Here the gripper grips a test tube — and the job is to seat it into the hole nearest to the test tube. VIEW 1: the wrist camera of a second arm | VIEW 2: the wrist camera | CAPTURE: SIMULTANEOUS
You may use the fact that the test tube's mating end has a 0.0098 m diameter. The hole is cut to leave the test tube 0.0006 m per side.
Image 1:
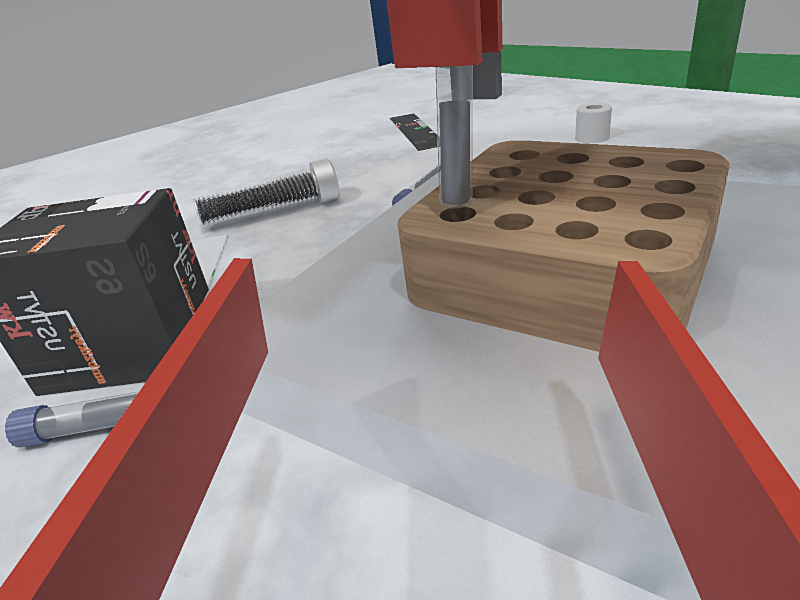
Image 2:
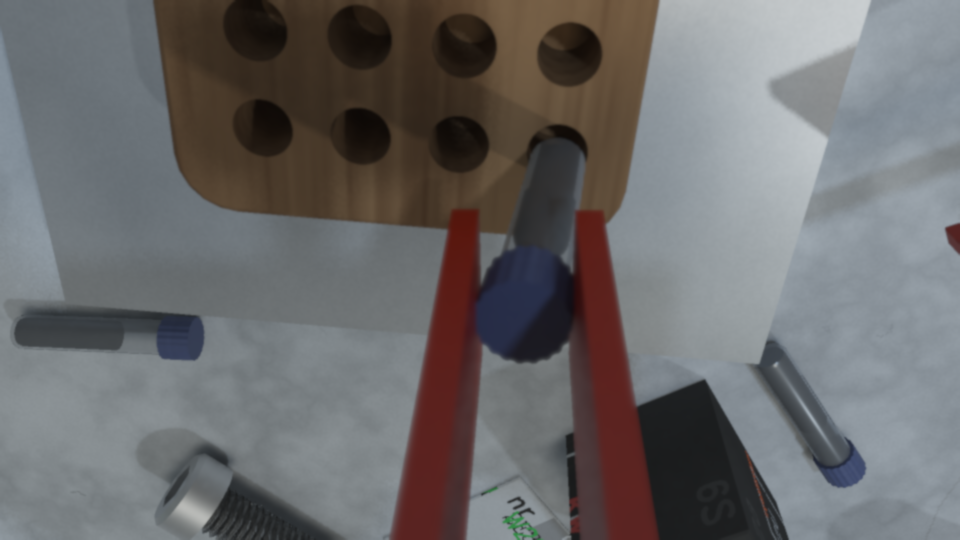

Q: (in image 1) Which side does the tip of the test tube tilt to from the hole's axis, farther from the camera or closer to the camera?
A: Closer

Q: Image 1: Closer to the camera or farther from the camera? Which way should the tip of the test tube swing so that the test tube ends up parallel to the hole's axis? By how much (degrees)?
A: Farther, 6°

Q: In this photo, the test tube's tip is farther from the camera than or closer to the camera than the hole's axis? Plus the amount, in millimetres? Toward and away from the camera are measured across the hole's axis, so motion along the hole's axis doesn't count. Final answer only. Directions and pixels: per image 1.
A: 0 mm

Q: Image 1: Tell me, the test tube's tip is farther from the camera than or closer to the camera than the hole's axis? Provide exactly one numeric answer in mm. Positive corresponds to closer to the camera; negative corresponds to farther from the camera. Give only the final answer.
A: 0

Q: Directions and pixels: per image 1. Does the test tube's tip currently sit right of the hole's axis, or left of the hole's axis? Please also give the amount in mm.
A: 0 mm

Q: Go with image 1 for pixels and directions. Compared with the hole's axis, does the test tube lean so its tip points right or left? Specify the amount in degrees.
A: Left, 3°

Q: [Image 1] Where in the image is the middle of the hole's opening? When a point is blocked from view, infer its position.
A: (457, 214)

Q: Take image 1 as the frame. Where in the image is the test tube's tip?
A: (455, 203)

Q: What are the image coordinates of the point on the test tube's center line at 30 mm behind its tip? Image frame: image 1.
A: (454, 95)

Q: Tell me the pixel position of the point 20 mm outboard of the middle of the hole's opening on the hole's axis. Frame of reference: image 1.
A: (452, 147)

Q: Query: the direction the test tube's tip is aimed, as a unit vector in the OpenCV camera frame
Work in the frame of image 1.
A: [0.06, 0.89, 0.46]

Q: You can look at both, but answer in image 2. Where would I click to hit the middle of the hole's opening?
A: (557, 153)

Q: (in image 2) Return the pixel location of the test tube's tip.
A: (557, 162)

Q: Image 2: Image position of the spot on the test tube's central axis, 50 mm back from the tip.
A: (522, 318)

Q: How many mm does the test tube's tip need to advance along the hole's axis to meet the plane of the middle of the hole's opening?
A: 3 mm

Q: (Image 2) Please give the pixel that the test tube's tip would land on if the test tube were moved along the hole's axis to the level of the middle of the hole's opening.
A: (557, 155)

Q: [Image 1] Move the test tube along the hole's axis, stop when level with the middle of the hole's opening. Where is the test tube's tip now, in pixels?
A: (456, 214)
